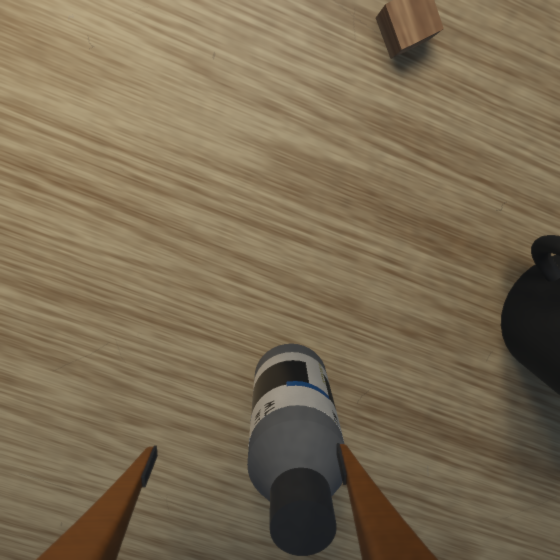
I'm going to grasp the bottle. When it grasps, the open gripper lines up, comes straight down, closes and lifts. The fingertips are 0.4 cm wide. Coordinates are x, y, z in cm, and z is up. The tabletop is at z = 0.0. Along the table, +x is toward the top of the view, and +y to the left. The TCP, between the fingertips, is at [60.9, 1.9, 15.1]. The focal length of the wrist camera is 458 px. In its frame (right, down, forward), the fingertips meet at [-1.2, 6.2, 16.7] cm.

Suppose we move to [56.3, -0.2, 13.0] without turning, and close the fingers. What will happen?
It's held firmly, and lifts cleanly.

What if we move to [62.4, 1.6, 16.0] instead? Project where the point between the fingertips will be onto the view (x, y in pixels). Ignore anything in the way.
[252, 428]

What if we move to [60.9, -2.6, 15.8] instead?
[373, 461]
